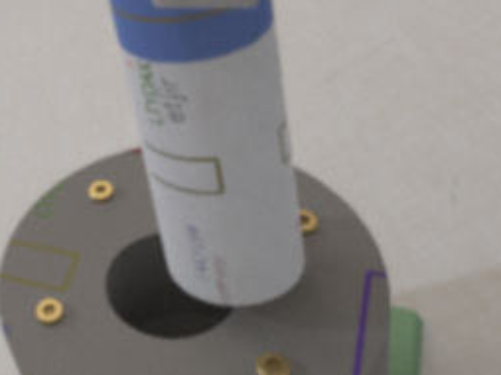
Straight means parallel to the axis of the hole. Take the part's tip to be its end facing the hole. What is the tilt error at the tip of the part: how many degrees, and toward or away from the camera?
7.3° toward the camera
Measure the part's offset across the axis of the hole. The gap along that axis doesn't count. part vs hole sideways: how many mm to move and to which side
9.3 mm, left
